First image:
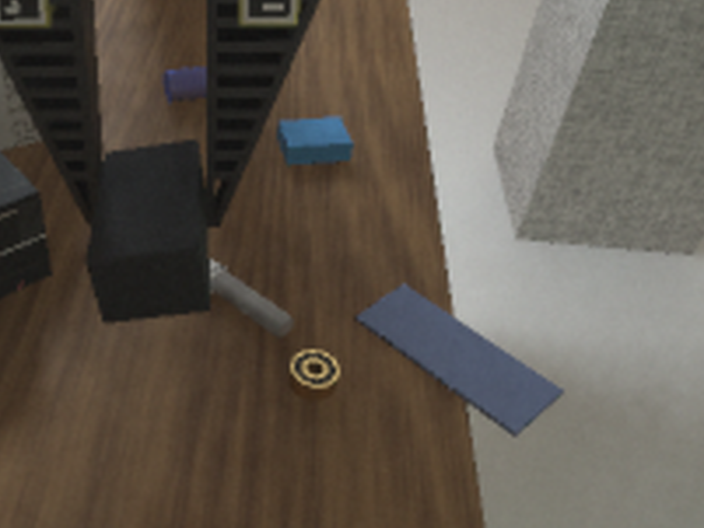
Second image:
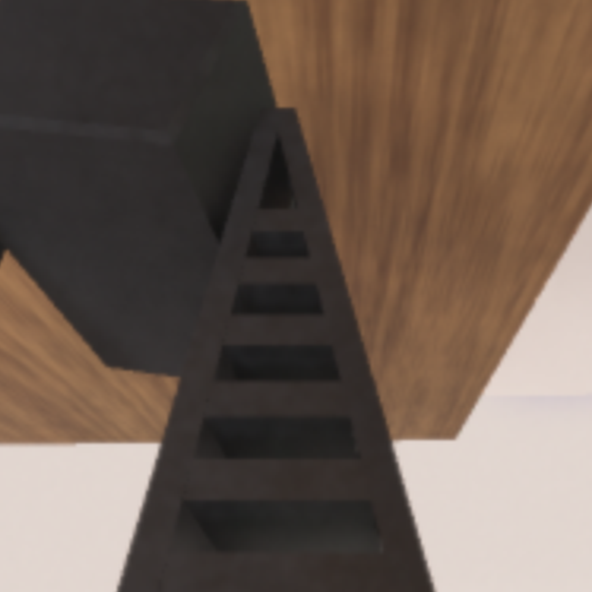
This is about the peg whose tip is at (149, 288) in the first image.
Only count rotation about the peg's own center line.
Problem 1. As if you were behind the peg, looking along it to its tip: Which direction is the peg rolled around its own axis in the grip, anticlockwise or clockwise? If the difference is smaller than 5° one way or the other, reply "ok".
clockwise
